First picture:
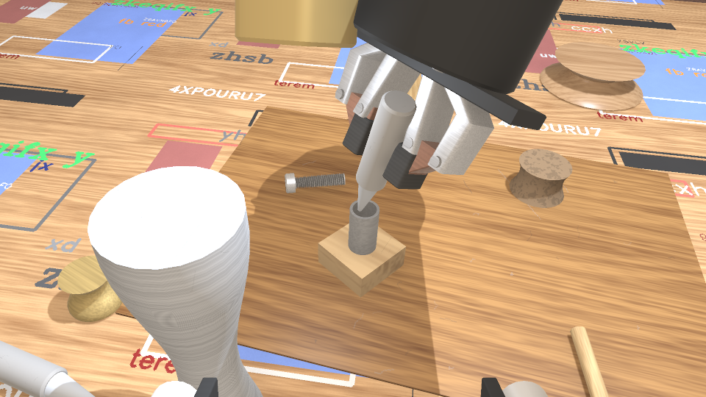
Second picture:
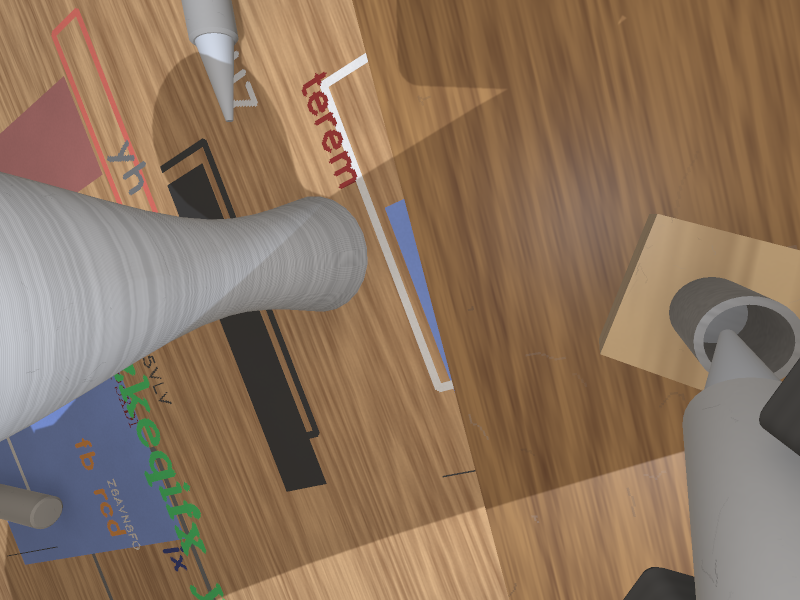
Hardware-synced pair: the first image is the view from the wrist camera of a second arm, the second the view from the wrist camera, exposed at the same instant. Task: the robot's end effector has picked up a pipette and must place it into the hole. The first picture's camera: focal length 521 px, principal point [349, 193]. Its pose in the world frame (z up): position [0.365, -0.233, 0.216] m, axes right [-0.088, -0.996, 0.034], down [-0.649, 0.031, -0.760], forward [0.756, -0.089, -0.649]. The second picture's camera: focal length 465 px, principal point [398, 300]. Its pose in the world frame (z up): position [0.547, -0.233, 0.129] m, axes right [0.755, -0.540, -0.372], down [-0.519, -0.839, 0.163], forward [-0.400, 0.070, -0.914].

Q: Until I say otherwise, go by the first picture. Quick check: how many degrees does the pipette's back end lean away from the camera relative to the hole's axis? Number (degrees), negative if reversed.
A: -11
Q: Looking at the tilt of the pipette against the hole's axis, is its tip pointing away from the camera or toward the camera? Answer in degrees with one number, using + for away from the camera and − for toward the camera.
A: 11
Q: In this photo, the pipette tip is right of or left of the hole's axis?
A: left
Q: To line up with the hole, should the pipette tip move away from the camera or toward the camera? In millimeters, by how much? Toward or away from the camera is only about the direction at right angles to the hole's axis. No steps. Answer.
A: away, 2.4 mm
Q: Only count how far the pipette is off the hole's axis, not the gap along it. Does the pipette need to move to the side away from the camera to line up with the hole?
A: Yes
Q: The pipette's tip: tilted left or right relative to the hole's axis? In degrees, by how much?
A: left, 10 degrees
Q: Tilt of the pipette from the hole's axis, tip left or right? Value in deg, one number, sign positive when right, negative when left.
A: -10
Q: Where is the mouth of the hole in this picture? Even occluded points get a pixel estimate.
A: [364, 209]
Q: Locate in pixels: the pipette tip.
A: [359, 209]
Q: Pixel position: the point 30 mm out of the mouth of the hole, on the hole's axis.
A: [368, 161]
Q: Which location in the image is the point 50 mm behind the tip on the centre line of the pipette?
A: [384, 141]
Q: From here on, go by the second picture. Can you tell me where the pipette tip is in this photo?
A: [727, 335]
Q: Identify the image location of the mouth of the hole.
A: [747, 342]
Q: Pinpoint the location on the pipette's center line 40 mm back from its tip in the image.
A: [782, 535]
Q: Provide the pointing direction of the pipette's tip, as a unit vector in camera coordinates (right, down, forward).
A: [0.44, -0.39, 0.81]
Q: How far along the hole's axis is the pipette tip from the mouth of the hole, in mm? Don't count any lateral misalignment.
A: 1.5 mm
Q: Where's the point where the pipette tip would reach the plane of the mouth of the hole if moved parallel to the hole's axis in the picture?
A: [725, 333]
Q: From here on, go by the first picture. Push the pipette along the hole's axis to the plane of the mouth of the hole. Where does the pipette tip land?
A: [359, 211]
